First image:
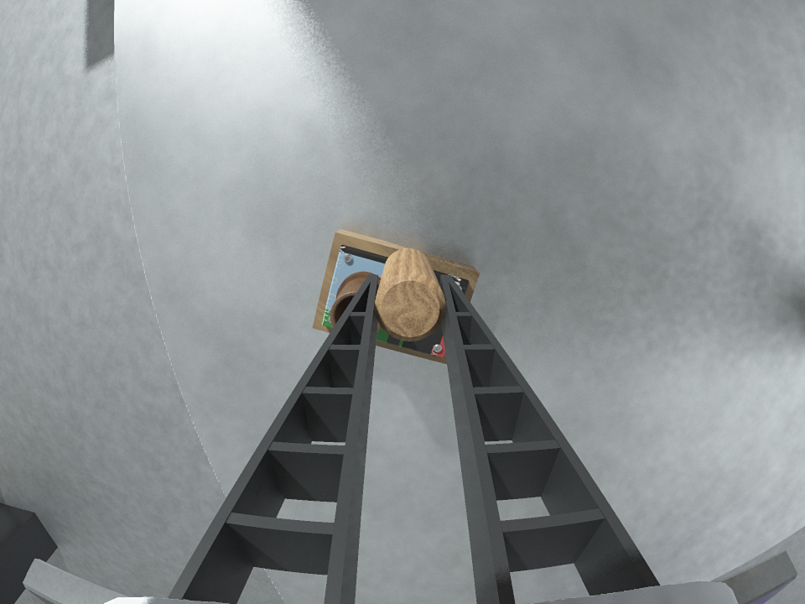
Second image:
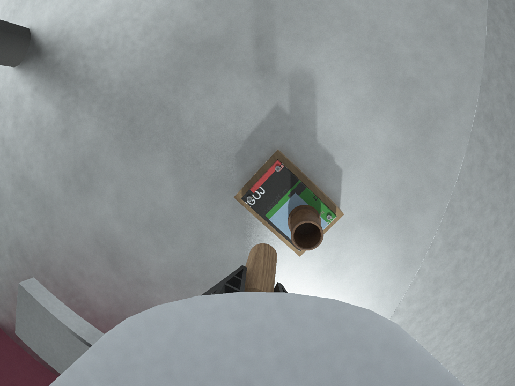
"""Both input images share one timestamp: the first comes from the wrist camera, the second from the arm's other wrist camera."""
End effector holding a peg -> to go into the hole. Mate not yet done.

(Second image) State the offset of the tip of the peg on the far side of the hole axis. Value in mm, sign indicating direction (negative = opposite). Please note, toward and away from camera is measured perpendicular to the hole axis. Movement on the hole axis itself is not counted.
10
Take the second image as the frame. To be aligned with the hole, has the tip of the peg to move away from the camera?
no
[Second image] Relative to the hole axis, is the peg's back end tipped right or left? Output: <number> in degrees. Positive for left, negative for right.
1
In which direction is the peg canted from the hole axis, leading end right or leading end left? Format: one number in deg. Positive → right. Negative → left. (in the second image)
1
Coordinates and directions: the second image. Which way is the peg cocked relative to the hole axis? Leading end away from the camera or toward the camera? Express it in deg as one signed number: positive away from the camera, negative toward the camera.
-1
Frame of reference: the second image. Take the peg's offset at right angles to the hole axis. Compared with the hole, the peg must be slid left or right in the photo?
Right
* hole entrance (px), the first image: (356, 317)
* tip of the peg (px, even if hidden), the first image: (407, 271)
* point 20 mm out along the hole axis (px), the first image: (351, 331)
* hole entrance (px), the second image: (307, 235)
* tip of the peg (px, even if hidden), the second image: (263, 254)
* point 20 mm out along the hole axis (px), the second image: (309, 246)
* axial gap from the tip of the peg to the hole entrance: 12 mm
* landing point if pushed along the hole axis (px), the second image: (264, 248)
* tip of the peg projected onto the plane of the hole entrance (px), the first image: (407, 266)
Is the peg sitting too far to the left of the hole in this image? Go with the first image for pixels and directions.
No
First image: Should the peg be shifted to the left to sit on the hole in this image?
Yes
